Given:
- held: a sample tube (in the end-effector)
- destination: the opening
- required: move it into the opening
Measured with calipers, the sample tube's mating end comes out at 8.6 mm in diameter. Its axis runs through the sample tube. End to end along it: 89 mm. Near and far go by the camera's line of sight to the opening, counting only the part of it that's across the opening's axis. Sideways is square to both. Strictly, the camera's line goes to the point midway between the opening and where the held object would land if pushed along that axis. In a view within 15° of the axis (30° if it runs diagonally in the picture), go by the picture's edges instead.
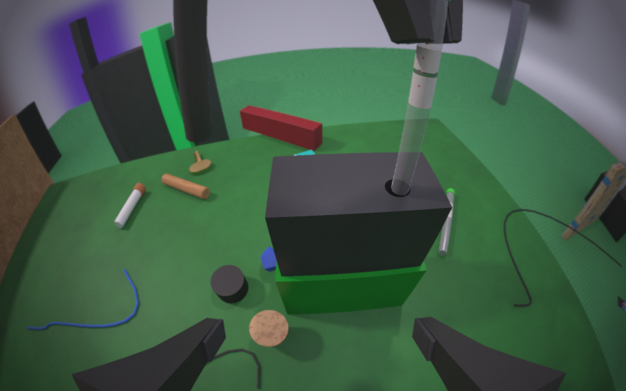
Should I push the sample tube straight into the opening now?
Yes. It's lined up and straight, so slide it straight in.
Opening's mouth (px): [397, 187]
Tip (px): [399, 189]
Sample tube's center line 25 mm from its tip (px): [410, 145]
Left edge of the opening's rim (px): [385, 184]
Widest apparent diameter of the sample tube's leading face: 16 px
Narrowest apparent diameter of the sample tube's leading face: 11 px
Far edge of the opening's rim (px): [399, 179]
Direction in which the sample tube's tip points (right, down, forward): [0.03, 0.71, 0.70]

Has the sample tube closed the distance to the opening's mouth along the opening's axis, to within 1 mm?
Yes
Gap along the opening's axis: 0.2 mm
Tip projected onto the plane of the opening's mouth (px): [399, 189]
